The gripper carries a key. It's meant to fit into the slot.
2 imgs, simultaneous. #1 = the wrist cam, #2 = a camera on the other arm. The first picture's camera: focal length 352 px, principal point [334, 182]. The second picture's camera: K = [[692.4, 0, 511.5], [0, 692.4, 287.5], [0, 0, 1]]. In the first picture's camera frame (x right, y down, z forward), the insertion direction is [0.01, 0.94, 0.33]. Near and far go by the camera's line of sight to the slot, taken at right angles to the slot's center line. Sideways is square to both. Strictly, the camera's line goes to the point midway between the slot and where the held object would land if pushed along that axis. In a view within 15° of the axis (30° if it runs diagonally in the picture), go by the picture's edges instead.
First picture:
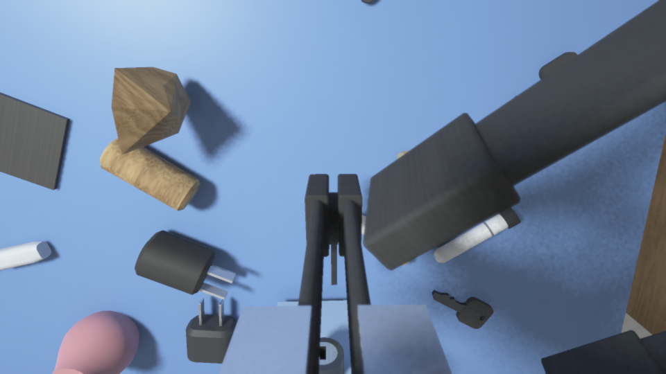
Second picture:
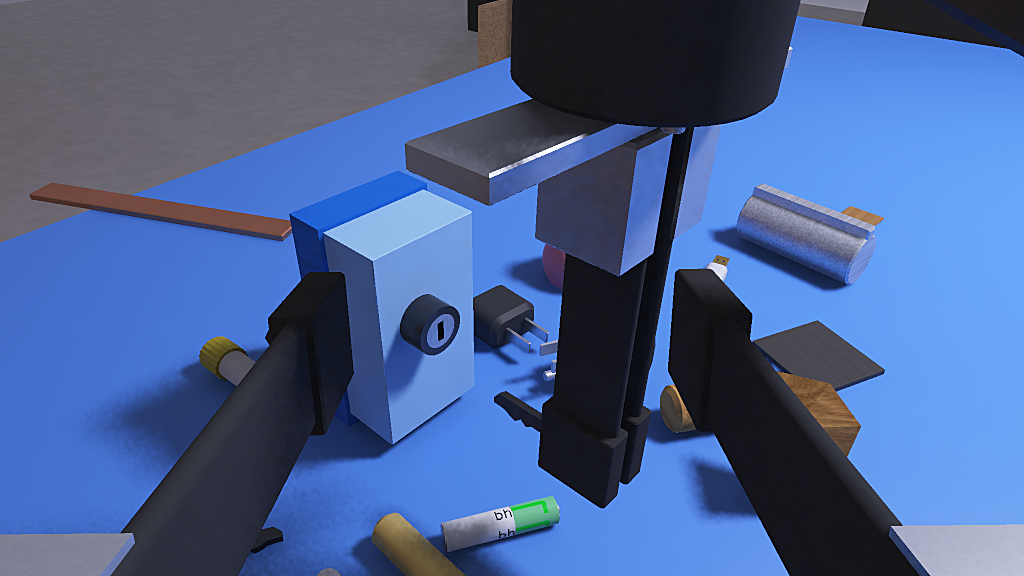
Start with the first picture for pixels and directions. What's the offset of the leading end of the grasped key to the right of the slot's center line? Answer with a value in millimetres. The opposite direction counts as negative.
6.1
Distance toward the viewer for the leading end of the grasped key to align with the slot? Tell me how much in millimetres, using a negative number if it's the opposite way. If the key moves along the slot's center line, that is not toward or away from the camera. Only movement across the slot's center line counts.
8.2
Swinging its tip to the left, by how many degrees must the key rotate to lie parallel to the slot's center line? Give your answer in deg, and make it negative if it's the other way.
0
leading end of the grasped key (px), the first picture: [334, 283]
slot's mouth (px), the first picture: [322, 352]
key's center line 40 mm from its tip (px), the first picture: [333, 207]
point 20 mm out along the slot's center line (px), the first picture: [322, 320]
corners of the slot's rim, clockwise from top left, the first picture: [319, 346], [326, 346], [326, 359], [319, 360]
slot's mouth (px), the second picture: [440, 331]
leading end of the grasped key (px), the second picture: [496, 397]
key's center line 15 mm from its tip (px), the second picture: [528, 418]
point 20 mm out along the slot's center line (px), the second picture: [478, 353]
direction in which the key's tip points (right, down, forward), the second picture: [-0.75, -0.38, 0.54]
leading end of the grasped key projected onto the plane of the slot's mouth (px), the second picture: [430, 355]
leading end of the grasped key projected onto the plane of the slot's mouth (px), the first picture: [334, 340]
